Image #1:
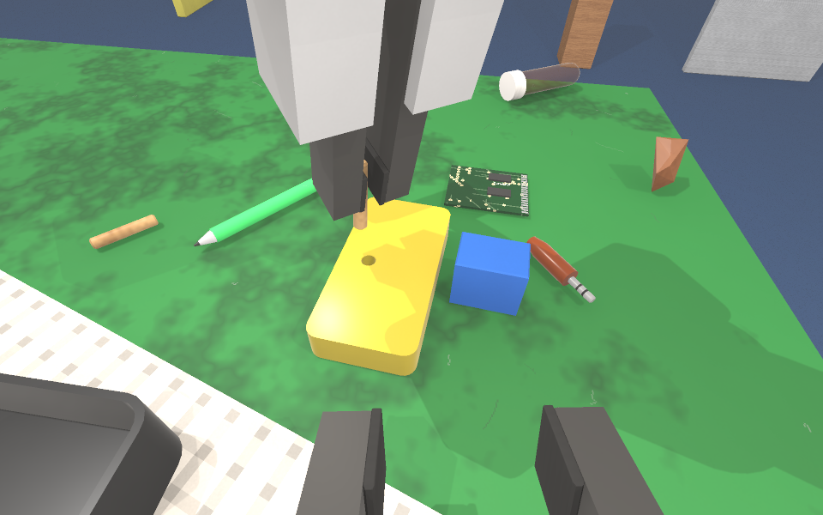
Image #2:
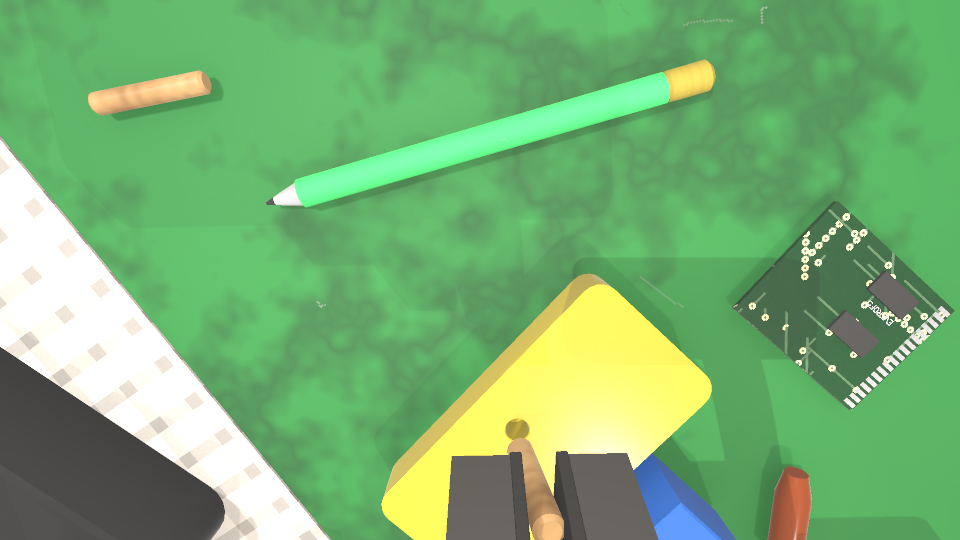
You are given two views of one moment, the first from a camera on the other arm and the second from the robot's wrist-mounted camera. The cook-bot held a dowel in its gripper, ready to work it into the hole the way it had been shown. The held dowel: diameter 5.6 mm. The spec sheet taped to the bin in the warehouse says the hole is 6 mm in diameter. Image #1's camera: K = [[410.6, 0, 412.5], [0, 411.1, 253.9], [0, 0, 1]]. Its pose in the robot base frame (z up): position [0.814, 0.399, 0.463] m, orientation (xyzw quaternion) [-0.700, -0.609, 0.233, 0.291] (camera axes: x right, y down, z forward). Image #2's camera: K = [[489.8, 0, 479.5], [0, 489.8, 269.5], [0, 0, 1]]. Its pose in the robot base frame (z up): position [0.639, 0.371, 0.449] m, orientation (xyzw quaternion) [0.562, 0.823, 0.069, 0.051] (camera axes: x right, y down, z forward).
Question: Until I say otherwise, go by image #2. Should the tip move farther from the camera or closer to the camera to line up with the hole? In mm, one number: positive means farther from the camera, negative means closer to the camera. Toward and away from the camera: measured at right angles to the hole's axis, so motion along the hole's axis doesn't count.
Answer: 4.3

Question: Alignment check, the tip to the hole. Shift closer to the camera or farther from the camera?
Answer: Farther

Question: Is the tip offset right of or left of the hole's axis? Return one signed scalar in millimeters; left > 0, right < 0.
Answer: 0.1

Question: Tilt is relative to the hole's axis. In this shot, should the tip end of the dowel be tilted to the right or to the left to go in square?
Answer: It should be tilted to the right.

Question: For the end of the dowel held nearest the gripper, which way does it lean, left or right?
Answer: right

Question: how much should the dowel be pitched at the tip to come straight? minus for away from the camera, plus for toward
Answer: +3°

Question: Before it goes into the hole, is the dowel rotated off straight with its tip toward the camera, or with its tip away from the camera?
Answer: It's rotated with its tip away from the camera.
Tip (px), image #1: (360, 226)
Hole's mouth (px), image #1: (368, 260)
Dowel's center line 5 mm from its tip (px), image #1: (360, 216)
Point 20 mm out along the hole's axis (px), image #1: (365, 225)
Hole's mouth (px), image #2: (517, 430)
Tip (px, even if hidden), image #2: (519, 448)
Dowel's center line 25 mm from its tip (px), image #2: (544, 517)
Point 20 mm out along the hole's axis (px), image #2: (523, 476)
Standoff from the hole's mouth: 16.2 mm
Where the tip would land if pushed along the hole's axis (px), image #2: (514, 414)
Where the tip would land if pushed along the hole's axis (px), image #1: (362, 254)
